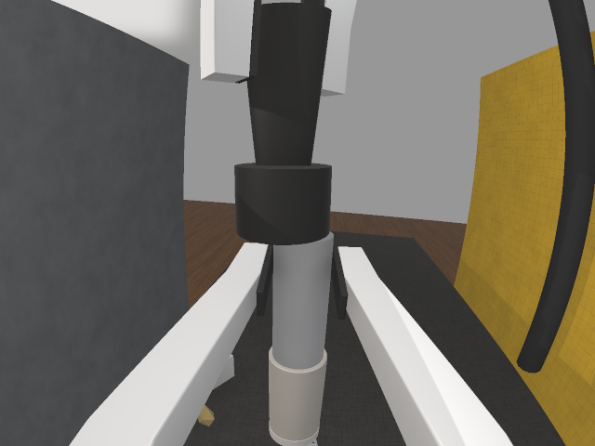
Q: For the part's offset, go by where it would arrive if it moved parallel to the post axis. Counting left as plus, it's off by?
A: 7 mm
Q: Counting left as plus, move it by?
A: -7 mm
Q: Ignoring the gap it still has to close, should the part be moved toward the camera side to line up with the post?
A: No
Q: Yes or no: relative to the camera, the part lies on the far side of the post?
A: No
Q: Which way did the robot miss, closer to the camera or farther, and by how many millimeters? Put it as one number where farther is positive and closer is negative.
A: -26 mm
